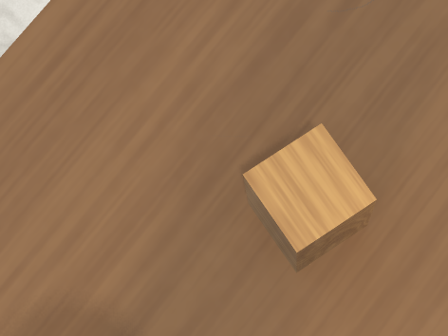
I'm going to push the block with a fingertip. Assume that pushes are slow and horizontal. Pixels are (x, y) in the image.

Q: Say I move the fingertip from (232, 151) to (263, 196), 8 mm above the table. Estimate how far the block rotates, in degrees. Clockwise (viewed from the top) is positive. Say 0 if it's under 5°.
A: -19
